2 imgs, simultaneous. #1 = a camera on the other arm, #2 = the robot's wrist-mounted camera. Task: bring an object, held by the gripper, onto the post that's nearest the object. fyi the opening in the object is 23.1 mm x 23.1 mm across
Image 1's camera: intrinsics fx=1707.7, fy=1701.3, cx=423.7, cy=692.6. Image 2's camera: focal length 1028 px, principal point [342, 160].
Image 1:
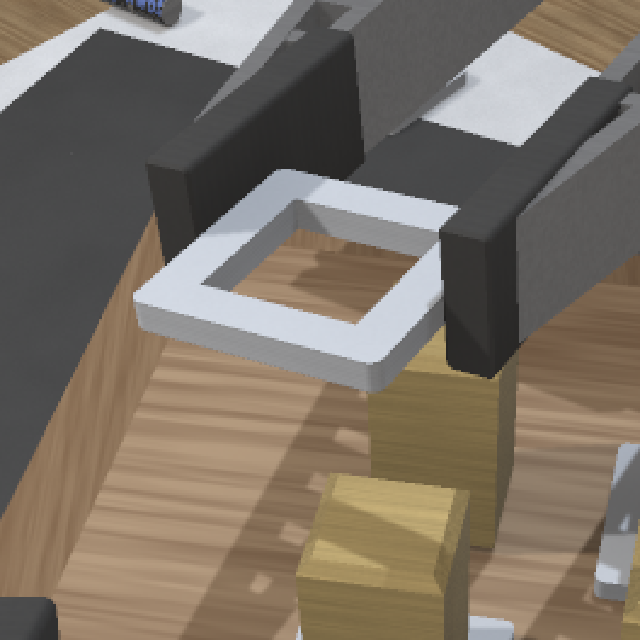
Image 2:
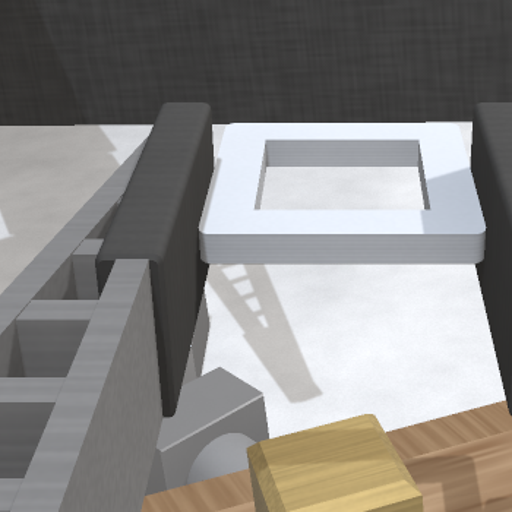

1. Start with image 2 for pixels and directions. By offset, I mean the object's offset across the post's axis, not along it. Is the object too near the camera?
No
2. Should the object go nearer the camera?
Yes
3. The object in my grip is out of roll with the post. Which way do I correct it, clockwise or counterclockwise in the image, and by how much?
Counterclockwise, by 17°.
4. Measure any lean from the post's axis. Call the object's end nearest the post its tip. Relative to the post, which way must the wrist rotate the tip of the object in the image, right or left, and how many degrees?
Right, 5 degrees
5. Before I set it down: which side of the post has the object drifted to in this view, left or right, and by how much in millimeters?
Right, 6.1 millimeters
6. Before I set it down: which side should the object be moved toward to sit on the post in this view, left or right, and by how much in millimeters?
Left, 6.1 millimeters
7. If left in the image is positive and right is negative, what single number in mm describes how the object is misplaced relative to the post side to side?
-6.1 mm
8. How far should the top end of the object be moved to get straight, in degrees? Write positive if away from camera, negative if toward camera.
+4°
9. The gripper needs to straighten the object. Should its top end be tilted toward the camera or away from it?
away
